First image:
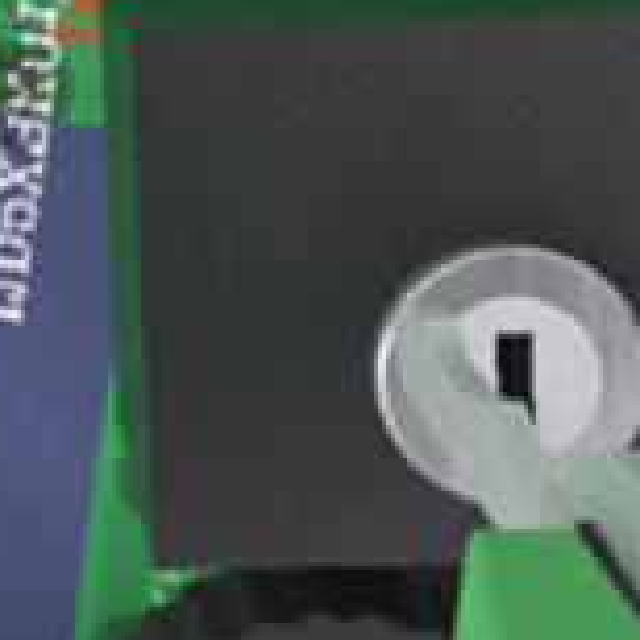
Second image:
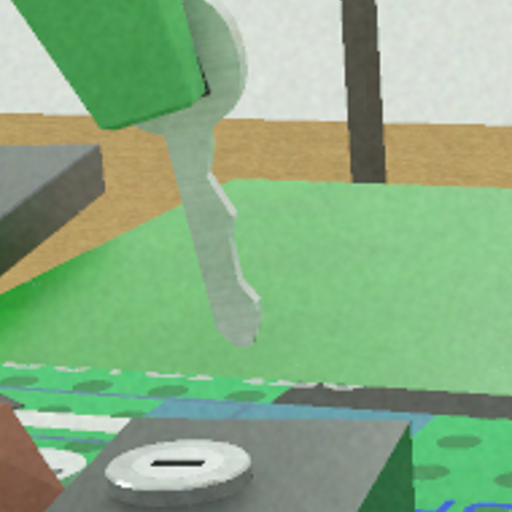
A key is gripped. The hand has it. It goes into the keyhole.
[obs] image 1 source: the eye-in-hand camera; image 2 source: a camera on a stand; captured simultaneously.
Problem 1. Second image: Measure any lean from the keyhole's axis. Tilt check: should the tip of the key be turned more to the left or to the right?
left
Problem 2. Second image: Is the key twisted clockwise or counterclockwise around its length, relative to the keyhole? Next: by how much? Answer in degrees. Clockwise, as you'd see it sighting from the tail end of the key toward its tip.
clockwise, 3.5 deg
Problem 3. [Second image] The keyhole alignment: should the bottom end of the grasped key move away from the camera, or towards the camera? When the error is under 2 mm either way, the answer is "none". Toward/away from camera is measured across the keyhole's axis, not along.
towards
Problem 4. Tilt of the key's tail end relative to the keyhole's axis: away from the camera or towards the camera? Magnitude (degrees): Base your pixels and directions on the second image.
towards, 1.9 deg
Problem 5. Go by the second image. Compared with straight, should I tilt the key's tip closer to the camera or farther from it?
Closer to the camera.
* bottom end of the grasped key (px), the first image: [409, 326]
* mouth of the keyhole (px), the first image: [514, 379]
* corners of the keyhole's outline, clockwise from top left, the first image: [494, 332], [532, 331], [535, 426], [497, 427]
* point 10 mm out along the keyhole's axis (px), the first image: [552, 419]
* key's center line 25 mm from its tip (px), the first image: [538, 501]
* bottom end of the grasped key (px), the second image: [246, 344]
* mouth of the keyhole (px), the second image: [178, 463]
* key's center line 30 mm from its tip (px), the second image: [192, 139]
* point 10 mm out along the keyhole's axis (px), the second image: [171, 394]
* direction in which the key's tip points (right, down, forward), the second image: [0.22, 0.90, 0.38]
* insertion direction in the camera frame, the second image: [0.05, 0.94, 0.34]
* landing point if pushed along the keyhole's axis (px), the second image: [254, 439]
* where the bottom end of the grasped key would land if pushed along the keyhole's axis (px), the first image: [369, 277]
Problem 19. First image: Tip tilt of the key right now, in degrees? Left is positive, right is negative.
+5.1°
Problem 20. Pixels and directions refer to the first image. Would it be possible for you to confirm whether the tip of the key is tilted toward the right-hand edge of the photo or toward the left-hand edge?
It is tilted toward the left-hand edge.
